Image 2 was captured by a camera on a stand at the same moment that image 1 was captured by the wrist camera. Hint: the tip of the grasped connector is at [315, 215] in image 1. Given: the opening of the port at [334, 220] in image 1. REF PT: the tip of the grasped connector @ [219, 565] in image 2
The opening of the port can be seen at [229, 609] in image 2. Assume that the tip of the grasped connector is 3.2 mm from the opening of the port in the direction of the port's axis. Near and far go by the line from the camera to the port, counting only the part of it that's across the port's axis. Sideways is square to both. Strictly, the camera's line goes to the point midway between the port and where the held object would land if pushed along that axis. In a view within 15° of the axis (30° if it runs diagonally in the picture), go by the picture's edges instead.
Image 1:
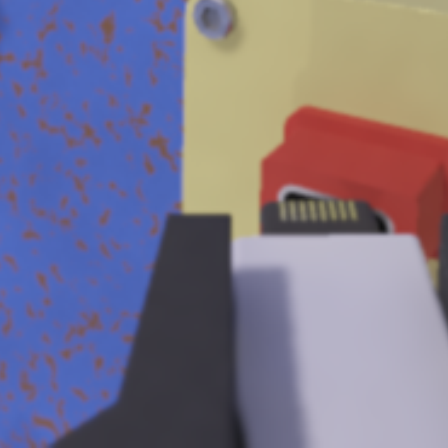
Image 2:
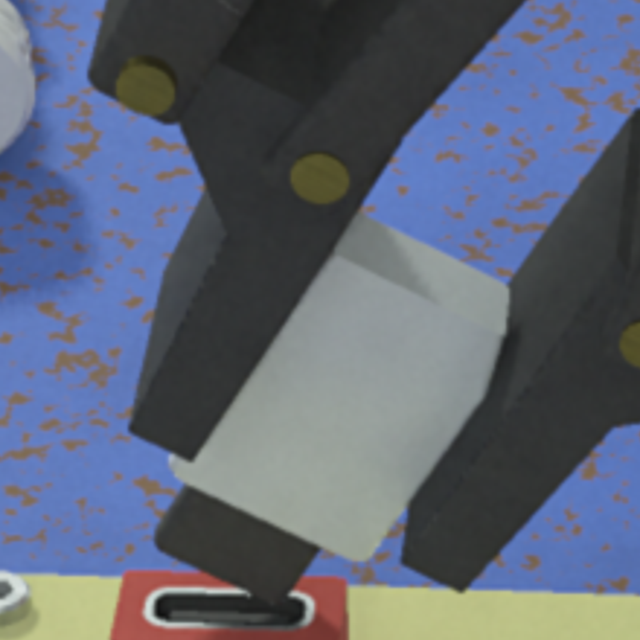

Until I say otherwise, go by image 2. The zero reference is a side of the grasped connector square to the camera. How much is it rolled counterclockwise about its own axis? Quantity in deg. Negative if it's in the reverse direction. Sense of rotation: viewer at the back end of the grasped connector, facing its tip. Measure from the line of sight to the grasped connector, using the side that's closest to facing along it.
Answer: 16
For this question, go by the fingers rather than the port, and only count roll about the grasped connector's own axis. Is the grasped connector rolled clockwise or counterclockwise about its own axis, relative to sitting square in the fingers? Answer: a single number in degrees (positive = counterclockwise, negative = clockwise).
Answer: 1
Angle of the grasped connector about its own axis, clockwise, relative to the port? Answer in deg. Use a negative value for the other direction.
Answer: -1
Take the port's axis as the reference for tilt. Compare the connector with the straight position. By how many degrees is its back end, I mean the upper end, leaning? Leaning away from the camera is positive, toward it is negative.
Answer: -9°
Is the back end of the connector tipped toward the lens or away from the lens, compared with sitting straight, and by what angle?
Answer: Toward the lens, 9°
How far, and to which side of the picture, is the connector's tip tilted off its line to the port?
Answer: 29° to the left
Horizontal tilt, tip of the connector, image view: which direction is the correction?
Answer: Right
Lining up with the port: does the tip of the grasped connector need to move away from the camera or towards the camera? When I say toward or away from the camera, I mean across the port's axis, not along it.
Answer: Towards
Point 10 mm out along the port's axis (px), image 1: [297, 263]
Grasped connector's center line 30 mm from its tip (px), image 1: [352, 434]
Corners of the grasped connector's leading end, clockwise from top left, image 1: [259, 200], [372, 198], [371, 230], [259, 232]
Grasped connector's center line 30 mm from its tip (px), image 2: [384, 324]
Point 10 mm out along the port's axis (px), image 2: [225, 512]
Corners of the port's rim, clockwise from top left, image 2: [156, 591], [308, 596], [303, 627], [149, 621]
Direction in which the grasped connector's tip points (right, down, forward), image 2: [-0.47, 0.63, 0.62]
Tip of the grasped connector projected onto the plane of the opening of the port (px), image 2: [220, 596]
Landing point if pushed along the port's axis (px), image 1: [326, 203]
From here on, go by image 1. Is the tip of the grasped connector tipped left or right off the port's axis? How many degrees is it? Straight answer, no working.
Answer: Left, 26°
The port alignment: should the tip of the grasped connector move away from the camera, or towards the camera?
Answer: Away
